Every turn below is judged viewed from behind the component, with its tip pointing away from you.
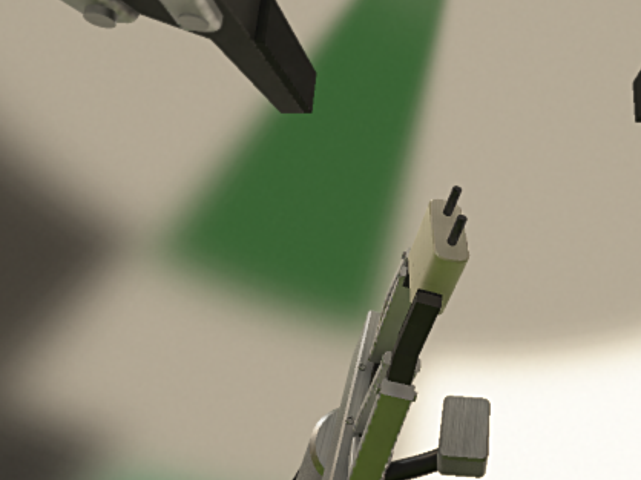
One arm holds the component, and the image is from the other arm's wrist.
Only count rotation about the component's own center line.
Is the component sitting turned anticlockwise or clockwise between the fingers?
clockwise
